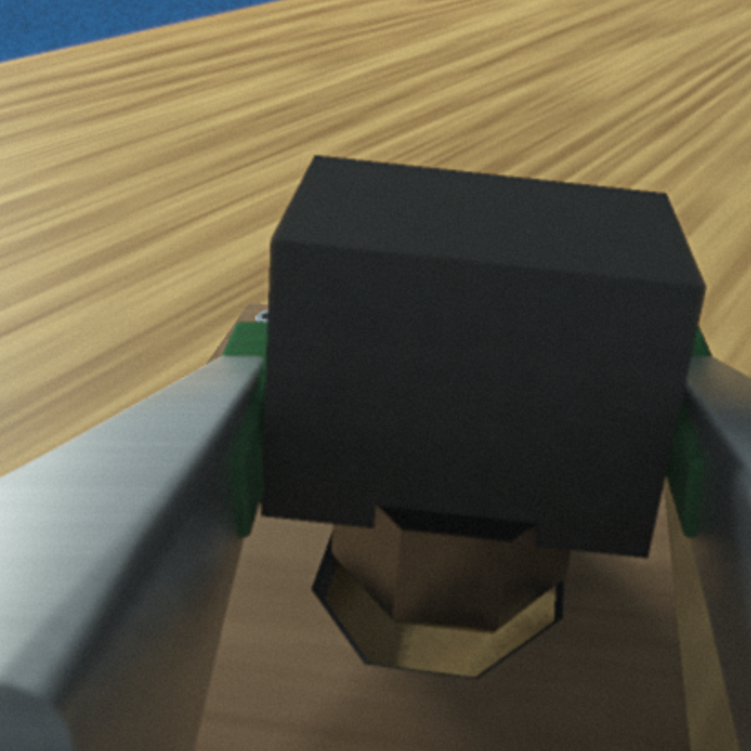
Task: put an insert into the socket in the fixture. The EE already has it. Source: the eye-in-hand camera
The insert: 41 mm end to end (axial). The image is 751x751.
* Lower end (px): (450, 534)
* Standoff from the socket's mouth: 3 mm
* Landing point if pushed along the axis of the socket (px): (450, 557)
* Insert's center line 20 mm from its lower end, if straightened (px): (449, 387)
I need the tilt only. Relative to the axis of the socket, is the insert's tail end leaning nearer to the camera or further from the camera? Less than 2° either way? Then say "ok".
ok
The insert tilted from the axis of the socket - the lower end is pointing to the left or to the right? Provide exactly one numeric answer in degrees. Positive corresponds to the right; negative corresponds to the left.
-5.9
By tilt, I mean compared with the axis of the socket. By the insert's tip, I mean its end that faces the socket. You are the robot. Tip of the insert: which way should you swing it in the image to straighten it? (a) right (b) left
a
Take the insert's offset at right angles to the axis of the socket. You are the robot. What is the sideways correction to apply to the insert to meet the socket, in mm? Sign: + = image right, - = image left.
-1 mm
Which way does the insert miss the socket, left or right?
right
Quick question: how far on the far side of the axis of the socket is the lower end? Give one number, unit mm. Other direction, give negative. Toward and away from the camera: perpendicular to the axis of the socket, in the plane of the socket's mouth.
1
